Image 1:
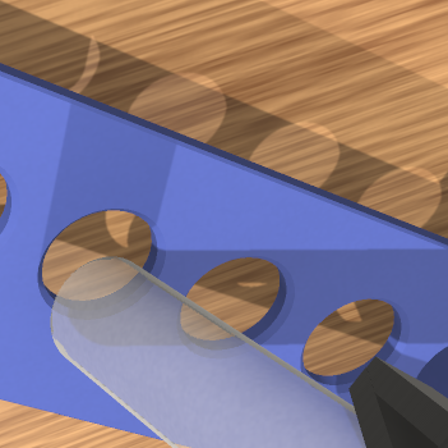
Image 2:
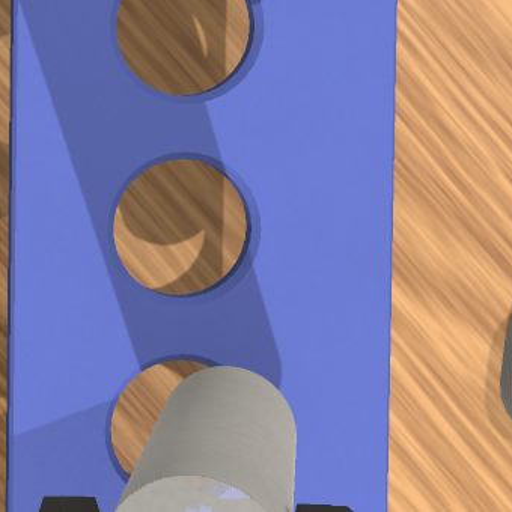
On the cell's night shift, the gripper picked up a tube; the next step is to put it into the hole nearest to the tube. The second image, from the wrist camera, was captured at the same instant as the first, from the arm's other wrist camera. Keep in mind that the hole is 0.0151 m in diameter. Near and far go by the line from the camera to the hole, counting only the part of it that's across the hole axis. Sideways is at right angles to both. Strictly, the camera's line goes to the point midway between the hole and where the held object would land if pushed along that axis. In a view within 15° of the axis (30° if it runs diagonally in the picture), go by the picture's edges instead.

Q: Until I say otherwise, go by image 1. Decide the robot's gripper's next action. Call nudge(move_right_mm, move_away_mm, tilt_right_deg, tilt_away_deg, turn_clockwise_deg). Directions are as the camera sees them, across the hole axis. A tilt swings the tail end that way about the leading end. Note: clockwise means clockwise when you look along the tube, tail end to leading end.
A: nudge(3.0, -3.1, -15, 9, 0)
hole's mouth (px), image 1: x=102, y=265
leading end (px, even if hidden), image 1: x=98, y=308
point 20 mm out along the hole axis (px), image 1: x=161, y=371
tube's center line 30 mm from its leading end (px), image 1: x=238, y=412
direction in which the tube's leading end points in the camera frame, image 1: [-0.45, -0.23, 0.86]
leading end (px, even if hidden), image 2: x=227, y=430
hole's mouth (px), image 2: x=181, y=430
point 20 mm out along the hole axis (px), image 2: x=230, y=480
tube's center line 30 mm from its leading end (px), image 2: x=210, y=498
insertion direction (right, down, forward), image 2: [-0.04, -0.04, 1.00]
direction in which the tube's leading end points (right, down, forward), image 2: [0.27, -0.01, 0.96]
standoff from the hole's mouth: 3.1 mm
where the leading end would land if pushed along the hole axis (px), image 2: x=220, y=423
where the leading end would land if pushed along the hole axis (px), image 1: x=90, y=293
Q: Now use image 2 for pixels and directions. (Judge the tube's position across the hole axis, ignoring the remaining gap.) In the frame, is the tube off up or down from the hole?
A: up
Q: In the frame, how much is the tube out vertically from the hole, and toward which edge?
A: 0.7 mm, toward the top edge
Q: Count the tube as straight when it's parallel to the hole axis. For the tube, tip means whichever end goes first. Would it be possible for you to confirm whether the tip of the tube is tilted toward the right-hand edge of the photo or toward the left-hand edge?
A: It is tilted toward the right-hand edge.
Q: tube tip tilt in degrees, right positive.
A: 18
